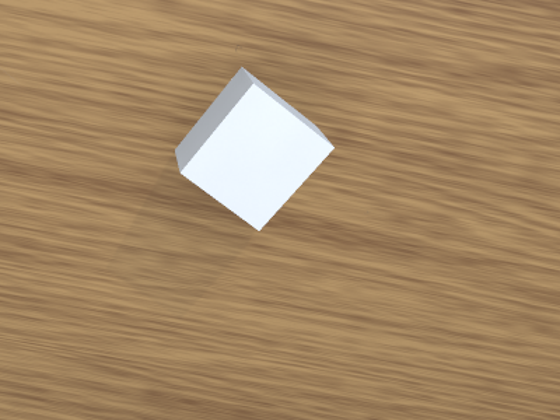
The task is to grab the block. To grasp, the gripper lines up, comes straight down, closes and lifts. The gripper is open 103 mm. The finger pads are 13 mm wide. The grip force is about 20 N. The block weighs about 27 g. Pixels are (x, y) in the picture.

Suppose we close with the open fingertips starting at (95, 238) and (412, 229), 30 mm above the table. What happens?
The fingers miss it, and close on air.
